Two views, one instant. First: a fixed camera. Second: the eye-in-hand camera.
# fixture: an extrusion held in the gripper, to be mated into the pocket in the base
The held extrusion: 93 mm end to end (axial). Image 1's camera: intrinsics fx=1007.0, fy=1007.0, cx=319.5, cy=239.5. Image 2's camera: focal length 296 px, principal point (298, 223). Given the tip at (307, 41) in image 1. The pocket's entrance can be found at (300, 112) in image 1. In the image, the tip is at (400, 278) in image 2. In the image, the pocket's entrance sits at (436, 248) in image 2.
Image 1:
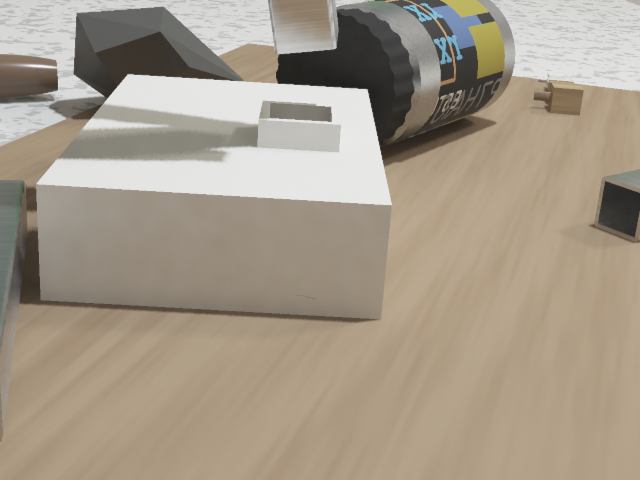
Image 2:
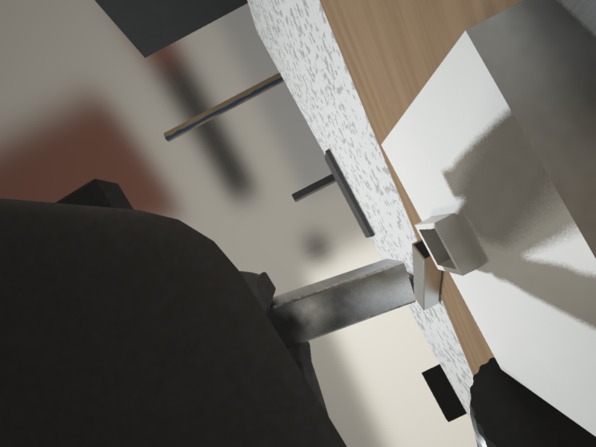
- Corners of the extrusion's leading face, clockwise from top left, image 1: (280, 33), (338, 28), (336, 49), (274, 54)
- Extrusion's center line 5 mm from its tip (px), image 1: (305, 21)
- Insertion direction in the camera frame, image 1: [-0.06, 0.93, 0.36]
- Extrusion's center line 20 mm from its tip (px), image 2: (350, 296)
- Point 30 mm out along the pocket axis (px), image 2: (363, 284)
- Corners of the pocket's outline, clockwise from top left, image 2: (418, 229), (434, 228), (456, 269), (437, 265)
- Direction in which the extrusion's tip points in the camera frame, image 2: [0.95, -0.29, 0.14]
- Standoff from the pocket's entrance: 17 mm
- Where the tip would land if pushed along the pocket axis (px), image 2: (441, 258)
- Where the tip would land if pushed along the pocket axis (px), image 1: (303, 108)

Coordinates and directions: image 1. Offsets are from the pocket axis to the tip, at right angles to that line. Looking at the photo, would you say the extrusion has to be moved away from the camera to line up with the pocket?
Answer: No

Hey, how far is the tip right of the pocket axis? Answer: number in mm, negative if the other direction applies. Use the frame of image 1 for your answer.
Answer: 1

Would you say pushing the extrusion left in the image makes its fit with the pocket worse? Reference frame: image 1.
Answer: No

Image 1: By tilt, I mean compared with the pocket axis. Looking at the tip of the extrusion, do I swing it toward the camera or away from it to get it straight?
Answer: Toward

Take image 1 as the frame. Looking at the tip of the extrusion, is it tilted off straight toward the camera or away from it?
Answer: Away

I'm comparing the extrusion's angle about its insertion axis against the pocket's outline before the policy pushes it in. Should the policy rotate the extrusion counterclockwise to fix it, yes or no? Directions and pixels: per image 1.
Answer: Yes.

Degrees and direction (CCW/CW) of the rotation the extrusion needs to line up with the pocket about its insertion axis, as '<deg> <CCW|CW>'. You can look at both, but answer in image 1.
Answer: 4 CCW

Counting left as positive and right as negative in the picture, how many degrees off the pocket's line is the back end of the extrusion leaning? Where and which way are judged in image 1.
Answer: 10°

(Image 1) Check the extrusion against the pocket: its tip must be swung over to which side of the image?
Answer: Left
